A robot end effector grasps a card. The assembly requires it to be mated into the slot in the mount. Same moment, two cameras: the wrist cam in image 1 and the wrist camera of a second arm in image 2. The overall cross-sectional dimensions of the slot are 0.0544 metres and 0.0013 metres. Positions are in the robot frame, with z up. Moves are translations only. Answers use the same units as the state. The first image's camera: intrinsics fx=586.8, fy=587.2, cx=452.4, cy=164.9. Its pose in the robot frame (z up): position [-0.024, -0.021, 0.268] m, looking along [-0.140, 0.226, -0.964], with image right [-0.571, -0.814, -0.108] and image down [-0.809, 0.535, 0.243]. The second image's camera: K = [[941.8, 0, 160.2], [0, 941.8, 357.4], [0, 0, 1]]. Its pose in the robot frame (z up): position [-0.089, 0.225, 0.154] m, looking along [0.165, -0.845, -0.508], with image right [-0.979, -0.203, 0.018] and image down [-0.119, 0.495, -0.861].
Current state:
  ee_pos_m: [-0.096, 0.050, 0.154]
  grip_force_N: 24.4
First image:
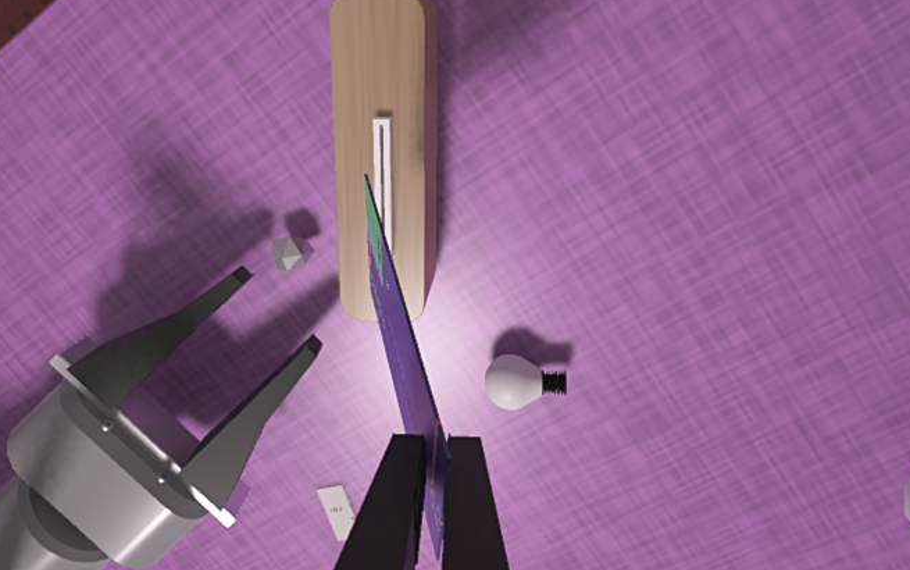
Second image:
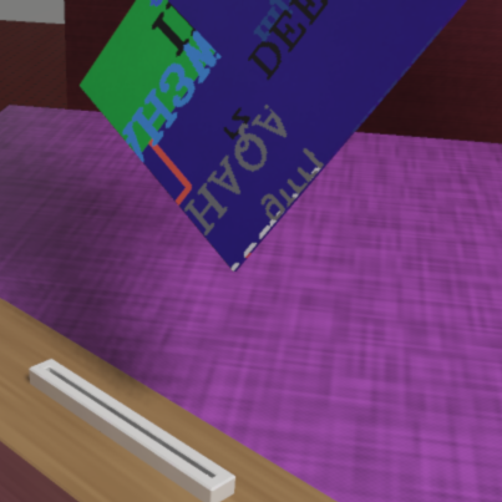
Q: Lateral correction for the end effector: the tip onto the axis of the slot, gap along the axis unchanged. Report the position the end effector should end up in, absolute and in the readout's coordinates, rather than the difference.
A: [-0.092, 0.056, 0.154]
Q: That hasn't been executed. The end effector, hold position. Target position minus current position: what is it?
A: [0.000, 0.000, 0.000]
